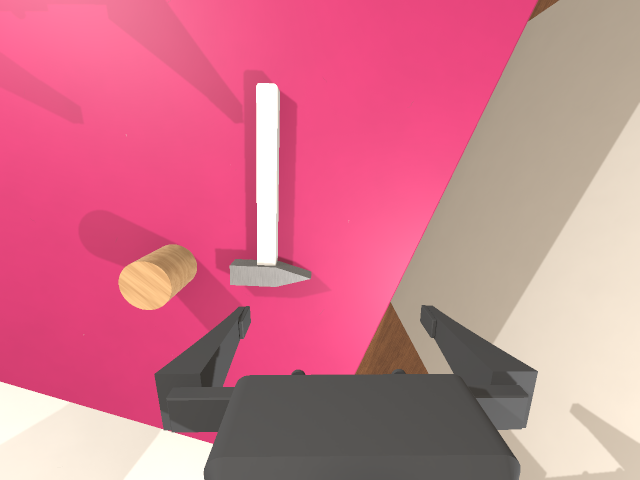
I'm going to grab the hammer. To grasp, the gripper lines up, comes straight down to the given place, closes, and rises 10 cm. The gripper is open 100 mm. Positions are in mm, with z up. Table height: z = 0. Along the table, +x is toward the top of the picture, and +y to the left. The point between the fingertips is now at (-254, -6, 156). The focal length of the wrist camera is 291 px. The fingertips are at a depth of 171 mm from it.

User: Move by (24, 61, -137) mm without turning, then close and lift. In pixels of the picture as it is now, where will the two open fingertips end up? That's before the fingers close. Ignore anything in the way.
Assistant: (219, 226) and (317, 226)

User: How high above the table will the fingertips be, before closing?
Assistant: 19 mm

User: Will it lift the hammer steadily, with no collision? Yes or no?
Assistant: No
